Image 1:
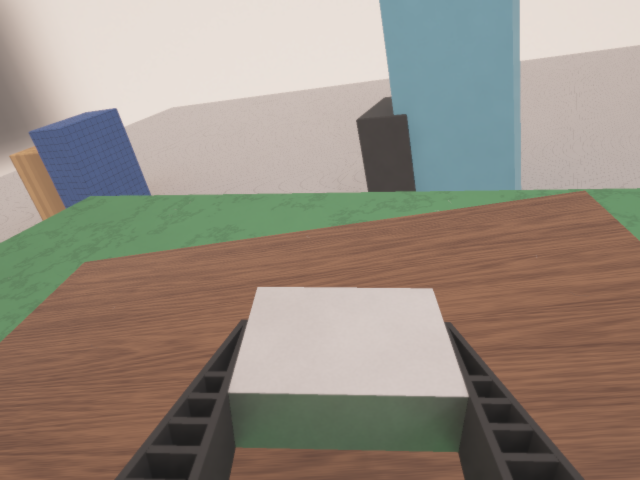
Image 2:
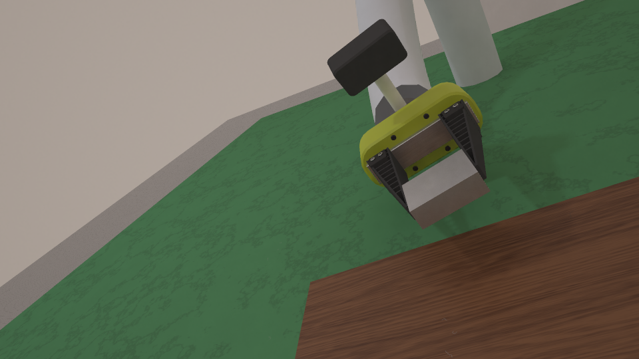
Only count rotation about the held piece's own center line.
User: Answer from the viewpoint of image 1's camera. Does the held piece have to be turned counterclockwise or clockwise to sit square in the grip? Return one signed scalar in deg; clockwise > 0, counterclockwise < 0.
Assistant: 0.0
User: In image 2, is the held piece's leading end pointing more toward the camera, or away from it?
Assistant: Toward
